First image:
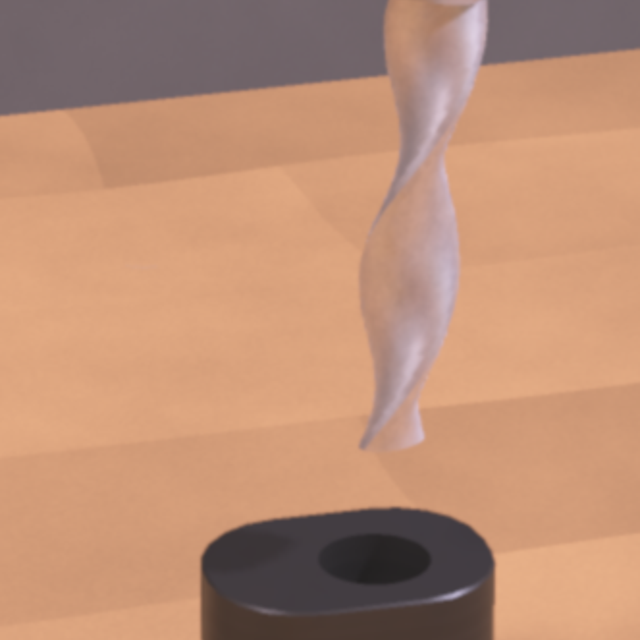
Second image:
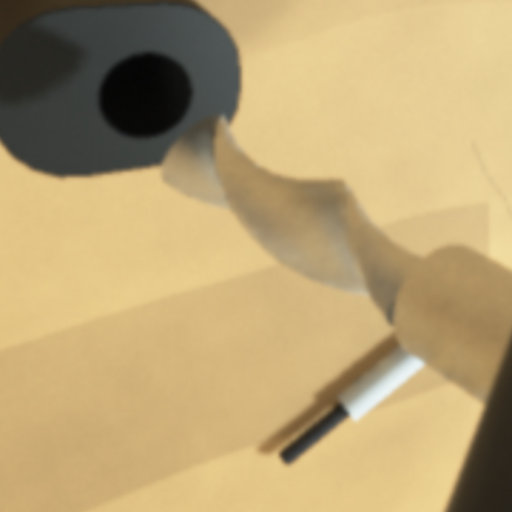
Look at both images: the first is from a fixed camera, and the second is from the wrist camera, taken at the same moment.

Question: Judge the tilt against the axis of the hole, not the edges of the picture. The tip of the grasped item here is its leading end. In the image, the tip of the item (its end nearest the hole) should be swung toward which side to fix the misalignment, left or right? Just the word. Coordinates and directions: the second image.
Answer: right
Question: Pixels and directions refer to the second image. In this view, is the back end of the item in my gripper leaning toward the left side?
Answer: No
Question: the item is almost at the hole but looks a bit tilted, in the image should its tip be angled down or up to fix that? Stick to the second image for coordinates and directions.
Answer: its tip should be angled up.
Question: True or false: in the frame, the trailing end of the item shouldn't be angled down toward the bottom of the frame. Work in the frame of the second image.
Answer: False
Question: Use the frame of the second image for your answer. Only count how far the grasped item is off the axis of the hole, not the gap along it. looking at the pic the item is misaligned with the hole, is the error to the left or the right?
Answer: to the right
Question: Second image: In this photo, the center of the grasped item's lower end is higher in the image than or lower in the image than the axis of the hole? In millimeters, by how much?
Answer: lower, 2 mm
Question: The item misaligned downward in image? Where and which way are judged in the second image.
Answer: Yes
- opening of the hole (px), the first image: (374, 559)
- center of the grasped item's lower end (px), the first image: (391, 441)
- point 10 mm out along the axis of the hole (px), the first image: (375, 482)
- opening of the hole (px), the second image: (146, 96)
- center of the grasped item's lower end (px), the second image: (192, 148)
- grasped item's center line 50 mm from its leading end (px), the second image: (419, 286)
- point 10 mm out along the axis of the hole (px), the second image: (168, 122)
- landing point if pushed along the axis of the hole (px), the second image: (157, 105)
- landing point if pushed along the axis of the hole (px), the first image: (390, 563)
